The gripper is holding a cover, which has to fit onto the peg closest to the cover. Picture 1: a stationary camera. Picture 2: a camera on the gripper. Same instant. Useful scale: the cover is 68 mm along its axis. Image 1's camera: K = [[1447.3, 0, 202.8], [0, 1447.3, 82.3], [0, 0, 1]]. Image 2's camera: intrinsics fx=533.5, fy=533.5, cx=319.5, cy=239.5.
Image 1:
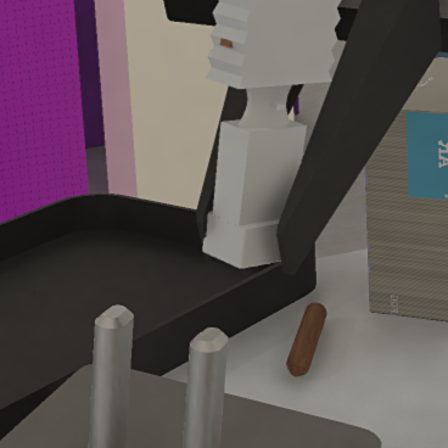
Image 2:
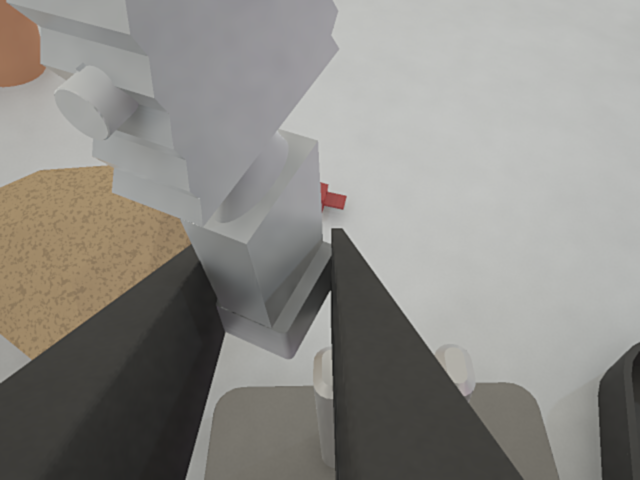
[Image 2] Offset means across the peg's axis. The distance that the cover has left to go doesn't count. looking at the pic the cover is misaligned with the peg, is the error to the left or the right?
to the left
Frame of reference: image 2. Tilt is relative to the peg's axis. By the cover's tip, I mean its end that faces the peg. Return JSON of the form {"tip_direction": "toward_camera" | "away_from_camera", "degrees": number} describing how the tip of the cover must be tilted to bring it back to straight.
{"tip_direction": "toward_camera", "degrees": 5}
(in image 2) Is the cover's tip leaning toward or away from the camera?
It's leaning away from the camera.
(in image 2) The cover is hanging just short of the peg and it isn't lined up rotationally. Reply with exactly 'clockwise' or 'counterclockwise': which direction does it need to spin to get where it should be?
counterclockwise
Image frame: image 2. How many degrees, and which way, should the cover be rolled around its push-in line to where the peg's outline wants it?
26° counterclockwise.
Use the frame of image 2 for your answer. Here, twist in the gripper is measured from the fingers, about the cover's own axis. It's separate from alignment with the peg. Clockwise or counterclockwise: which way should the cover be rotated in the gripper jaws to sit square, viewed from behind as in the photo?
Counterclockwise
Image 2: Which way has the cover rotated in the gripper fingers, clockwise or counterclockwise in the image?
Clockwise
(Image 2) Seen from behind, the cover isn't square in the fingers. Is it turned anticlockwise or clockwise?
clockwise
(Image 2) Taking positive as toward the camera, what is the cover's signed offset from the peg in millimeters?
-1.5 mm
